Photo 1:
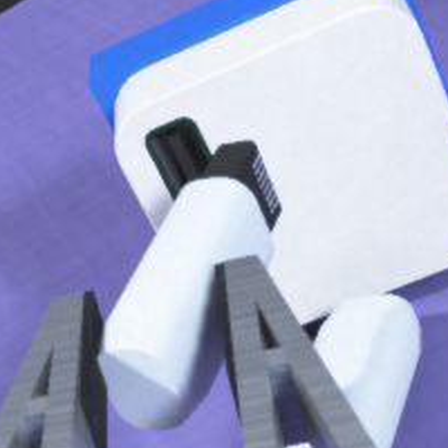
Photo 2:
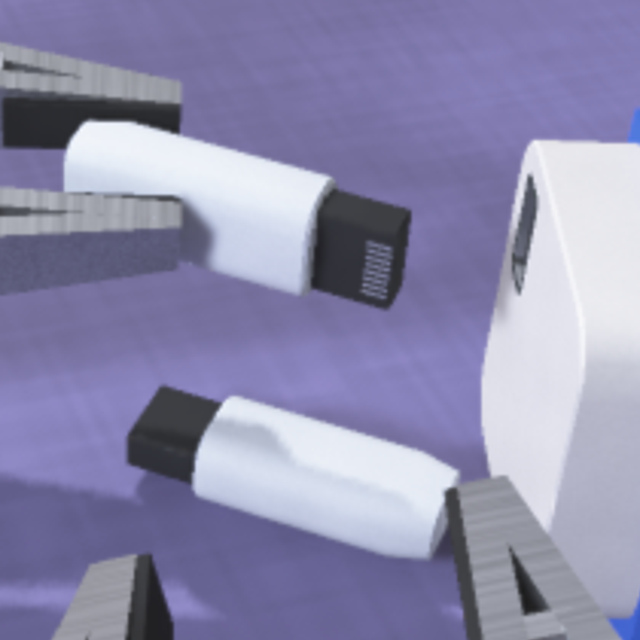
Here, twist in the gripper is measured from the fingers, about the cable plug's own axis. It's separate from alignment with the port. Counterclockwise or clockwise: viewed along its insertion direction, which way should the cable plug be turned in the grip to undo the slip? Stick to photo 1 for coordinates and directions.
It should be turned clockwise in the grip.
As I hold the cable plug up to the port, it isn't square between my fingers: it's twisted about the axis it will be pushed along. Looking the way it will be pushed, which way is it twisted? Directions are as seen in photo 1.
Counterclockwise
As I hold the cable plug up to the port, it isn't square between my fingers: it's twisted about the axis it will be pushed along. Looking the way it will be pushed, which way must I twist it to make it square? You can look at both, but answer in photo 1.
Clockwise
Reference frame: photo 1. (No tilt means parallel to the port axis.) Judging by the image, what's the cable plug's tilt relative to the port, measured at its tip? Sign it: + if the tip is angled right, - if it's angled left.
22°
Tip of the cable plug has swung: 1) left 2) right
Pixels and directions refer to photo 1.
2
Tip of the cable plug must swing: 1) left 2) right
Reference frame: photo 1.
1
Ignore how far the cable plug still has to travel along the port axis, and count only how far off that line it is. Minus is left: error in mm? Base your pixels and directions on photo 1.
10 mm
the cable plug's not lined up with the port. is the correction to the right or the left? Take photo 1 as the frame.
to the left
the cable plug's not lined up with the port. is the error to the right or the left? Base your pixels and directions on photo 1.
to the right
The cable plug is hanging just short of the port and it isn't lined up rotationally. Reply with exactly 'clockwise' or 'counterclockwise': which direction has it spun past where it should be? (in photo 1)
clockwise
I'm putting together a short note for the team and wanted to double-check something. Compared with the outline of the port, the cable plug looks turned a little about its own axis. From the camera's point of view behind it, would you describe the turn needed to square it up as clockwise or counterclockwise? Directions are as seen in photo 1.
Counterclockwise
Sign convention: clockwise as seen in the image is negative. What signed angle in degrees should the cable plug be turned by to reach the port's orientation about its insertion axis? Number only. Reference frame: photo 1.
3
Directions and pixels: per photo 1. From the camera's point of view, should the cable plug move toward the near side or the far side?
Toward the far side.
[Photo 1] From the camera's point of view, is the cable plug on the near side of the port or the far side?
The near side.
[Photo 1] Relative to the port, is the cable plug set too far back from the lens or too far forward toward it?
Too far forward toward the lens, 6 mm.
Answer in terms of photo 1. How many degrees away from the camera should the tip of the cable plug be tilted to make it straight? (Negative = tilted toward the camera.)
7°
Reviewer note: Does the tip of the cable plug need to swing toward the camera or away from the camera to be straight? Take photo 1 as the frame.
The tip needs to swing 7° away from the camera.
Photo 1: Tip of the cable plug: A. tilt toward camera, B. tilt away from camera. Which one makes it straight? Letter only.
B
